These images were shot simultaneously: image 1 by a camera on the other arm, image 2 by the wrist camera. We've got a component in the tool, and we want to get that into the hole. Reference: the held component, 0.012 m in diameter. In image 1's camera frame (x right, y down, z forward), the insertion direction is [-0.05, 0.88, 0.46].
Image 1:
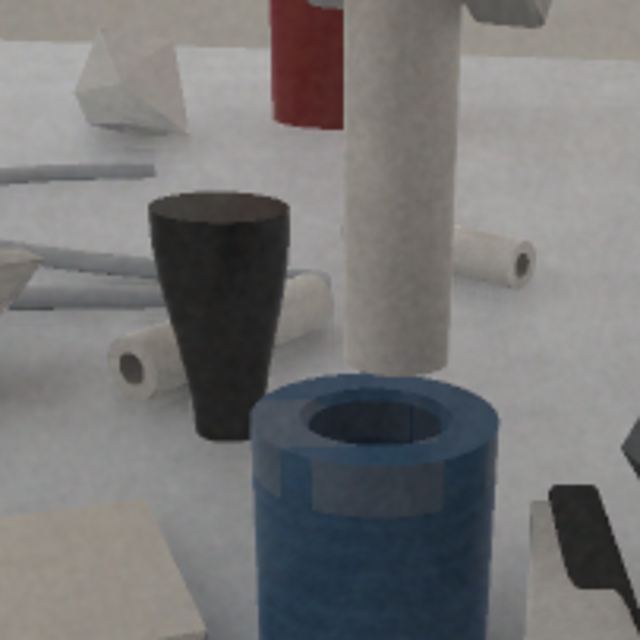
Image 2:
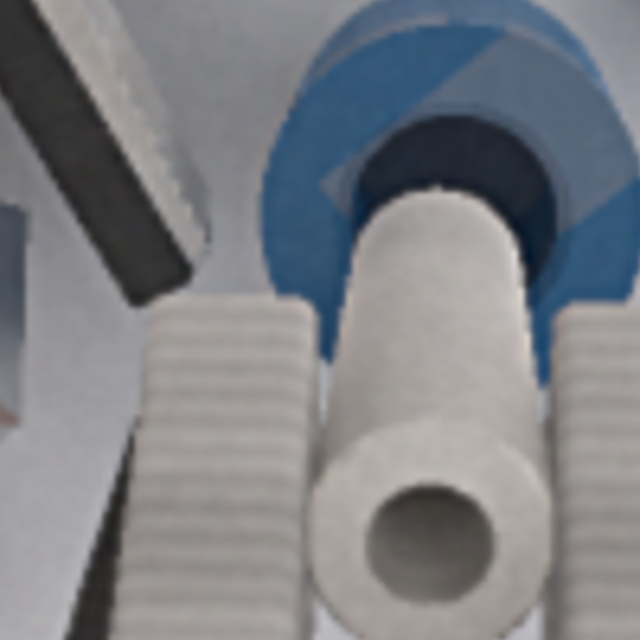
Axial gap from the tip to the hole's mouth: 6.5 mm
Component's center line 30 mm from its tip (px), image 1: [401, 82]
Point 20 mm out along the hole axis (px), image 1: [377, 243]
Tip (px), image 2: [436, 273]
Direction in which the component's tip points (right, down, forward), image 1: [-0.05, 0.88, 0.46]
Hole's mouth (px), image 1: [376, 415]
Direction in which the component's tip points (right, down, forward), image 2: [0.00, -0.35, 0.94]
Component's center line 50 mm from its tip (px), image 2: [431, 505]
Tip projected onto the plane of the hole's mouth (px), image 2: [436, 253]
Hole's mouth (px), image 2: [453, 222]
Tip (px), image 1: [396, 358]

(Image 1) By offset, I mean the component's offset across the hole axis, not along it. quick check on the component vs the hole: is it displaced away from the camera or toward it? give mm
away from the camera, 1.4 mm
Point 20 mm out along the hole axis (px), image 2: [454, 285]
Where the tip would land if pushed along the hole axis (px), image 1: [395, 411]
